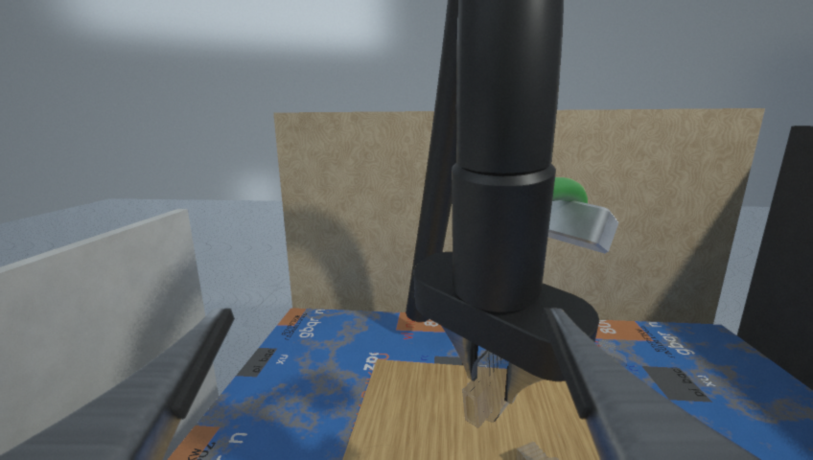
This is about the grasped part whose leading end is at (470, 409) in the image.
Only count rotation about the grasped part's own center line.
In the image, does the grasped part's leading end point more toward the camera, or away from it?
toward
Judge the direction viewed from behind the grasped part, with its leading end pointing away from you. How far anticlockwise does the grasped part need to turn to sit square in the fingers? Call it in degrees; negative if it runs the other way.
+5
